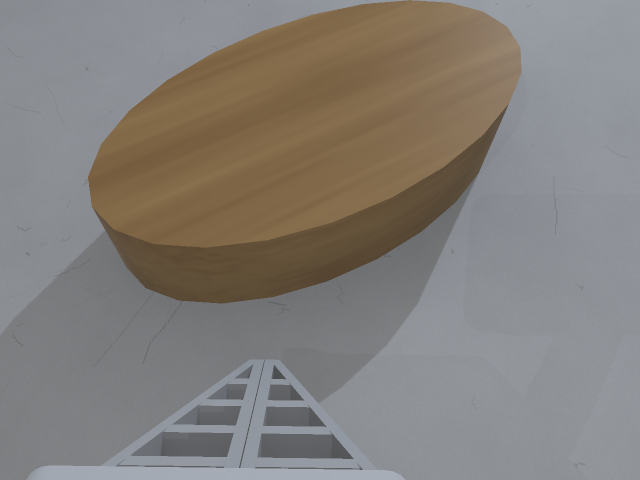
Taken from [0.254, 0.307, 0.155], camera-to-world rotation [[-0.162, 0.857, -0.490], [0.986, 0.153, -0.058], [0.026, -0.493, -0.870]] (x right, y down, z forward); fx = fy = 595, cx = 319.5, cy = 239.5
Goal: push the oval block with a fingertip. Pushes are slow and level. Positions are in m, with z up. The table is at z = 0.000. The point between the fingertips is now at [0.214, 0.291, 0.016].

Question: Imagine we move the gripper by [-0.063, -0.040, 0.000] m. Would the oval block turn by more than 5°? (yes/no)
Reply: yes

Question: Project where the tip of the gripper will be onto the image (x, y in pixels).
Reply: [175, 142]

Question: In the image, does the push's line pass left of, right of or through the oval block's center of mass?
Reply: Left of it
